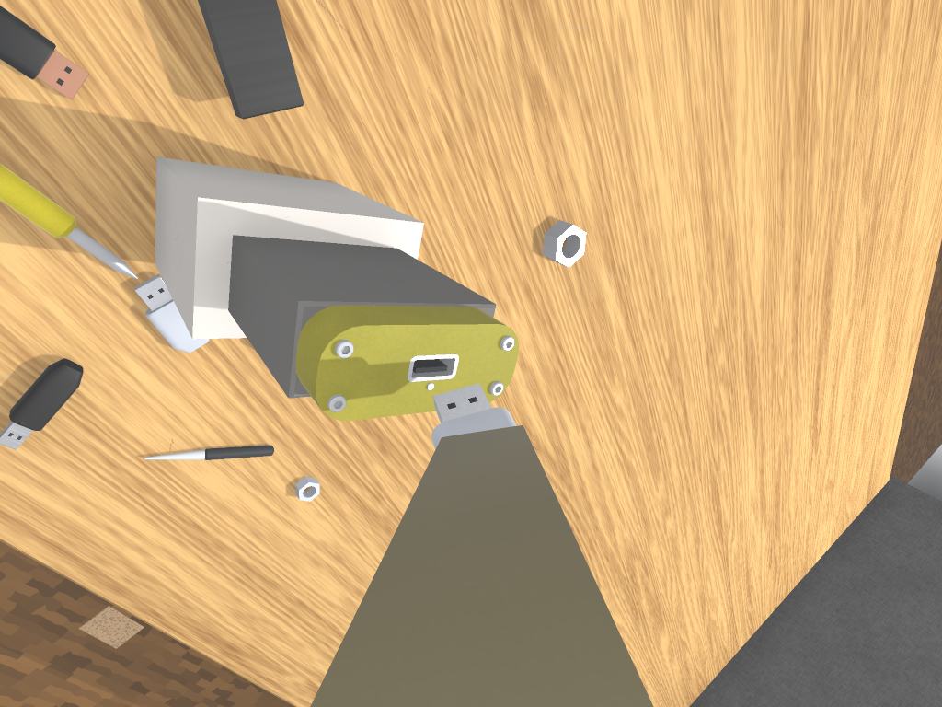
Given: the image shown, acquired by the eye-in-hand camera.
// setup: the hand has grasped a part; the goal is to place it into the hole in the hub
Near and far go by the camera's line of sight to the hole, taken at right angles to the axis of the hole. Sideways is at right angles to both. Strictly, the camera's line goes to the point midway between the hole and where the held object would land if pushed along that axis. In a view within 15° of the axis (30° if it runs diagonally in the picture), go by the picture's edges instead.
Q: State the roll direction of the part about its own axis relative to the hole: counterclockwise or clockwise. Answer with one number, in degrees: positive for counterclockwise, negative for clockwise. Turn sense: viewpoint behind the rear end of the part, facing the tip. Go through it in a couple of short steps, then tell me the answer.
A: Across its tip, its midline runs from [433, 402] to [480, 389]
Matched to the hole, that would run from [434, 394] to [479, 397]
So it's rolled about 23° counterclockwise
So: 23
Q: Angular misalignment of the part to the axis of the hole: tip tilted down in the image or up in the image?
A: Up
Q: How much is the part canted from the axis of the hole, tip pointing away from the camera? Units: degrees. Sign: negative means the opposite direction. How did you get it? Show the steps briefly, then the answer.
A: Tip at [457, 395]
10 mm back along its center line: [468, 421]
If it were straight, that would be at [479, 414]
The difference has a component of 3.1 px towards the camera
At about 2.93 px/mm, that's 3.1 / 2.93 = 1.1 mm
Its rear end leans asin(1.1 / 10) = 6° that way, so its tip points away from the camera
So: 6
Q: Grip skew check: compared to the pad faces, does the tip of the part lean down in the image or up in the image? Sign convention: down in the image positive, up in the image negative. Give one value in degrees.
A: -8
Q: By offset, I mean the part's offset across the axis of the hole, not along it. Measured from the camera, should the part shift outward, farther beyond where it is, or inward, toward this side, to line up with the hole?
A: Inward
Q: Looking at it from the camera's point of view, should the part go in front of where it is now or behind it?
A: front
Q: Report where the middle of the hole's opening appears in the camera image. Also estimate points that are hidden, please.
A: [433, 367]
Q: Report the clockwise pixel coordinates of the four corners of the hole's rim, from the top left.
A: [414, 360], [455, 358], [452, 375], [411, 377]
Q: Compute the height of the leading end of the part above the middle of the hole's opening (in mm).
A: 9.6 mm
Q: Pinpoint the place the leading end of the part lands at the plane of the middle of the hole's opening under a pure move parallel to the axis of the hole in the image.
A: [437, 379]
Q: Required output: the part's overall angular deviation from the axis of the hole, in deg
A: 18°
